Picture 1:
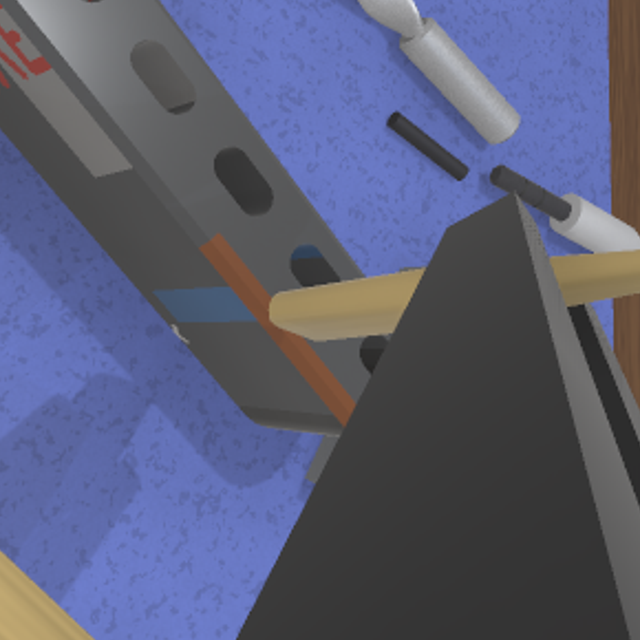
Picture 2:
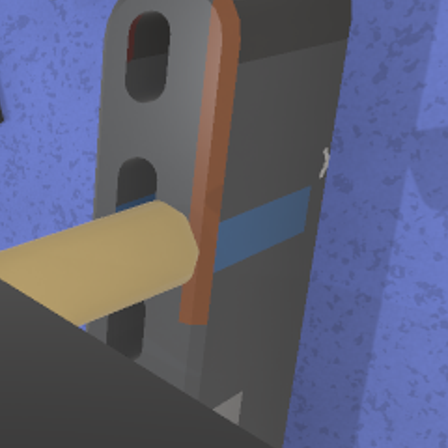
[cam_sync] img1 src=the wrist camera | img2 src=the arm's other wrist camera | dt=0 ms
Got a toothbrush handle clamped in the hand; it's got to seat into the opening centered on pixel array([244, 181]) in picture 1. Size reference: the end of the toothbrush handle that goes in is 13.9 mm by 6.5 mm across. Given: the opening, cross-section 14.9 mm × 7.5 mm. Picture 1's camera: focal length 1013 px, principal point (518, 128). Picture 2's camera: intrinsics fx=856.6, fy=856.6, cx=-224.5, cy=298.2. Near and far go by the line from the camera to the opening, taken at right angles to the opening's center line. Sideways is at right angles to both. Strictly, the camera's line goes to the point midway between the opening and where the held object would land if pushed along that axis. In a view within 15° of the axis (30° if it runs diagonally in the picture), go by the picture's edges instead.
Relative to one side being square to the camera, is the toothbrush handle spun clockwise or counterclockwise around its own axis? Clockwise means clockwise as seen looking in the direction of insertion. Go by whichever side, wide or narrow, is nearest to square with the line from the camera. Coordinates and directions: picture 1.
clockwise

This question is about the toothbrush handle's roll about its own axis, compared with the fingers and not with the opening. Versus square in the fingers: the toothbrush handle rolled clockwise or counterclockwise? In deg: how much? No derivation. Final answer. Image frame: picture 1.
counterclockwise, 28°

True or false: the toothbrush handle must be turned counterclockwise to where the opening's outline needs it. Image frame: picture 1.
False

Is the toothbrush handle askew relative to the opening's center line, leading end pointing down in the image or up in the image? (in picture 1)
down

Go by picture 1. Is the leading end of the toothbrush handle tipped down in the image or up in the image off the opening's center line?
down

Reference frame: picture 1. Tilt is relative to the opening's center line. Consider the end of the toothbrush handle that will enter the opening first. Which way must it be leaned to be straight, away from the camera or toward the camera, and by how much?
Away from the camera, 3°

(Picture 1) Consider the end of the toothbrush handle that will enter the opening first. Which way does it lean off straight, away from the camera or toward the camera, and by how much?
Toward the camera, 3°

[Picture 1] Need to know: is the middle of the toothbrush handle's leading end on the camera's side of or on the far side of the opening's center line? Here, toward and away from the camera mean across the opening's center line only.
far side

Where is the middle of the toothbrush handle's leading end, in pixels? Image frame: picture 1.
(288, 318)

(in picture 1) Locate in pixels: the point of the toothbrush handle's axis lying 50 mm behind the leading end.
(483, 291)

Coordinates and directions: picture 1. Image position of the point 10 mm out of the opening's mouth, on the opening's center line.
(272, 176)

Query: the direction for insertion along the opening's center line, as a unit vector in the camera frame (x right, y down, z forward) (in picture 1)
[-0.70, 0.14, 0.70]

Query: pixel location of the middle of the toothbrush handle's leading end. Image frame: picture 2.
(182, 237)

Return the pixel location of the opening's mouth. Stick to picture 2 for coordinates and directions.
(125, 325)

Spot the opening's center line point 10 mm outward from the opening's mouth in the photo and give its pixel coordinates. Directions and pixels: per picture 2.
(92, 340)

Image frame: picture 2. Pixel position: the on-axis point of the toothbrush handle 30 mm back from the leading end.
(50, 285)

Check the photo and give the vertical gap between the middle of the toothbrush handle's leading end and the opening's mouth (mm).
8.1 mm

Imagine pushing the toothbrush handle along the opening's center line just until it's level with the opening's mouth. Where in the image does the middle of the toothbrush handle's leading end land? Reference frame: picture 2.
(210, 225)

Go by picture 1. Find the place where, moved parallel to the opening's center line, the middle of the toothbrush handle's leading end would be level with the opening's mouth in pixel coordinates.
(264, 318)
